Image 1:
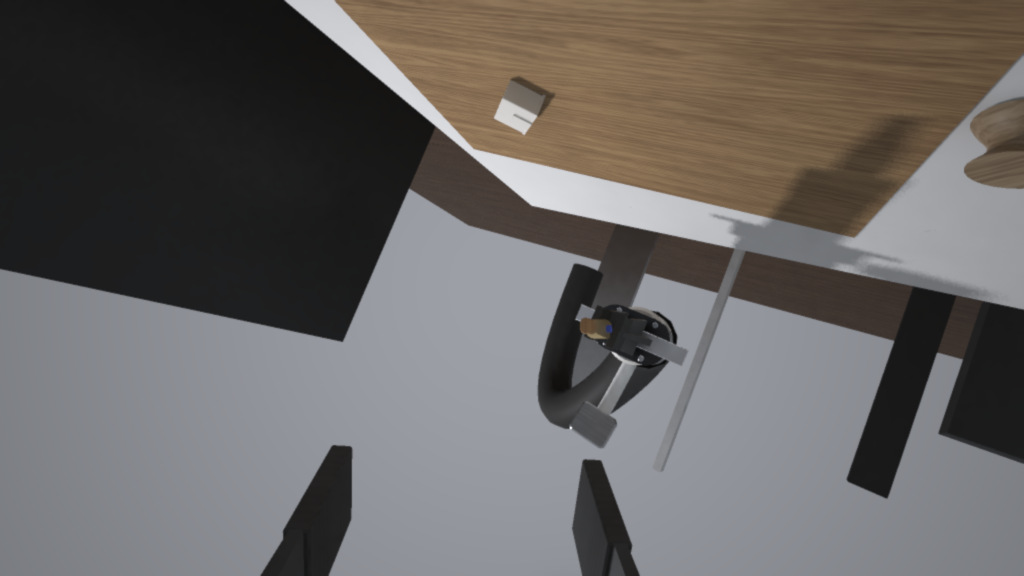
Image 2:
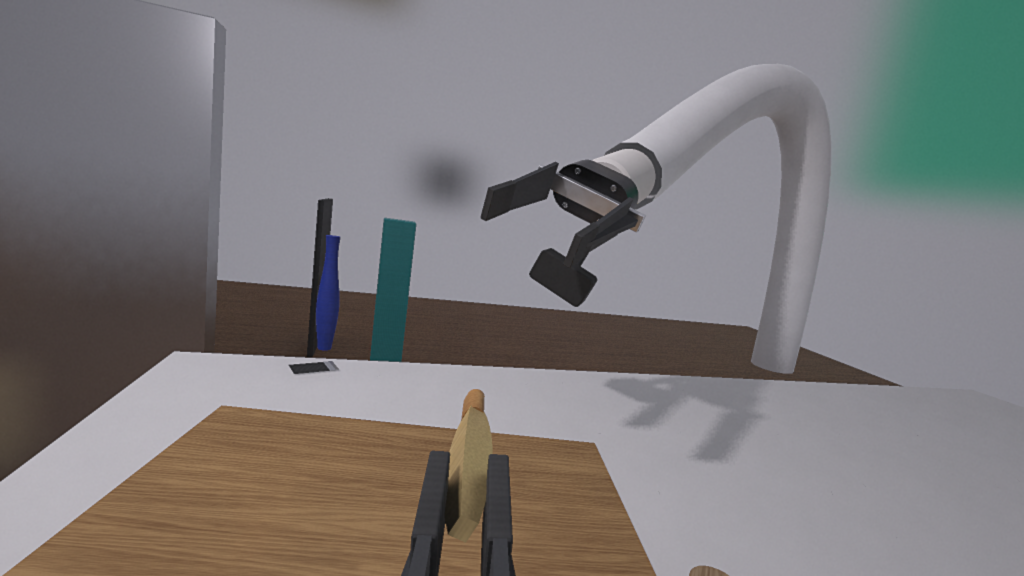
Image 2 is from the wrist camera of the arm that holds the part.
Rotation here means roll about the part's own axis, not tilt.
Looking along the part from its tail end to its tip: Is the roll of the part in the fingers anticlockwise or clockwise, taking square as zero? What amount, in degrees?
Clockwise, 25°
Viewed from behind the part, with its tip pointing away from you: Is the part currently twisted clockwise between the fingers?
Yes
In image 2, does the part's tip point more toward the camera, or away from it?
Away
